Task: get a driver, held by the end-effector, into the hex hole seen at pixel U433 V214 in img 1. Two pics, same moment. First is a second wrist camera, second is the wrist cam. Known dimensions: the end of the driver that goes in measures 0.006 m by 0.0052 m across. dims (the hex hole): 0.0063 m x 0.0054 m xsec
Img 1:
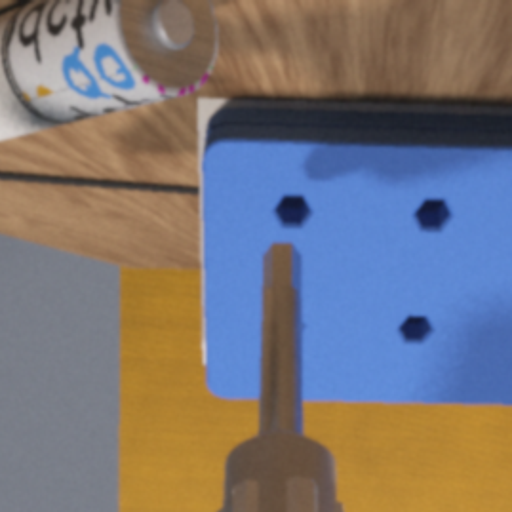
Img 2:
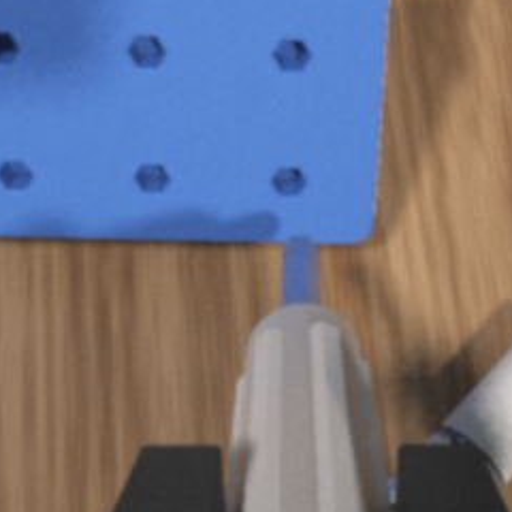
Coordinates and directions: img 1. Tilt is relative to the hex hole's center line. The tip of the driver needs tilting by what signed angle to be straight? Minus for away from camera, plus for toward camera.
-11°
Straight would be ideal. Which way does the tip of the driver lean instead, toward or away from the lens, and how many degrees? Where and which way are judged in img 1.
Toward the lens, 11°
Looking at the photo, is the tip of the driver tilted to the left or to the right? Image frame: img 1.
To the right.
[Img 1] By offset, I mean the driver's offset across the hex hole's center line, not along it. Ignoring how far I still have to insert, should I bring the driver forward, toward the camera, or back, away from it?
I should bring it back.
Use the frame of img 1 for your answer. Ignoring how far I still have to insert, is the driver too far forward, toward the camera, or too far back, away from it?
It's too far forward.
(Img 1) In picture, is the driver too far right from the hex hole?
No
